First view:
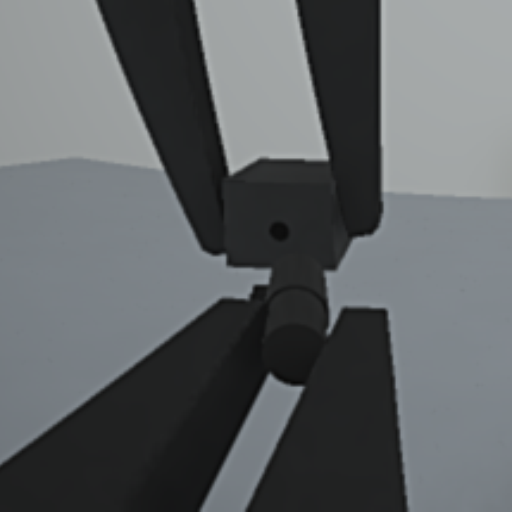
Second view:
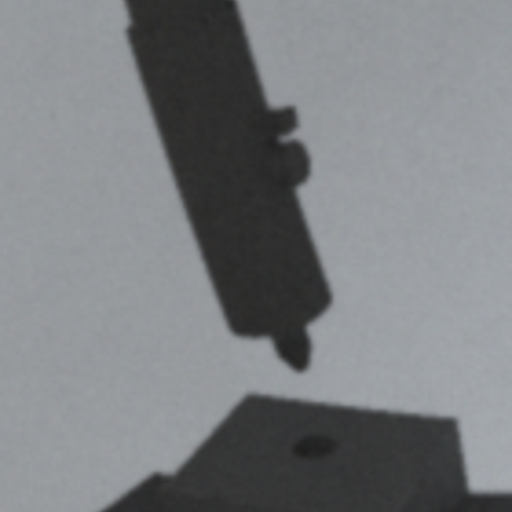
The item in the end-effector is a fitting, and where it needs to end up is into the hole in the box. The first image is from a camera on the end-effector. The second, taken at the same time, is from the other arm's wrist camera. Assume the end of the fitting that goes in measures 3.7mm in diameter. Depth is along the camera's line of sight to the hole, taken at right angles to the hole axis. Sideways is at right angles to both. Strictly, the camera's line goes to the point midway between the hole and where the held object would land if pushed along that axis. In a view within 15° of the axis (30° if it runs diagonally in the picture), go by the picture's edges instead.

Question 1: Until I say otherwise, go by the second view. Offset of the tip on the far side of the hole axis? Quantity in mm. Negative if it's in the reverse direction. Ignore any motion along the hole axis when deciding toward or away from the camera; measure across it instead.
8.6
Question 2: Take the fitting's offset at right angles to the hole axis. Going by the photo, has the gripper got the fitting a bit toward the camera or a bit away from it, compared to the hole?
A bit away from the camera, 8.6 mm.
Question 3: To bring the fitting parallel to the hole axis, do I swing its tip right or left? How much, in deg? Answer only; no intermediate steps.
Left, 9°
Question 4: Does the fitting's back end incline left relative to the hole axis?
Yes
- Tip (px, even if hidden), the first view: [298, 273]
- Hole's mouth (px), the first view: [279, 231]
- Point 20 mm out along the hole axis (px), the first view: [259, 253]
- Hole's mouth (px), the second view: [313, 447]
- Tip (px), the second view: [301, 368]
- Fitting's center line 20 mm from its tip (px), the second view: [234, 181]
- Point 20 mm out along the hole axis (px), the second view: [277, 252]
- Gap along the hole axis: 3.7 mm
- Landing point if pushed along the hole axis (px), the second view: [308, 401]
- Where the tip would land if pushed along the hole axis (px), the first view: [301, 269]
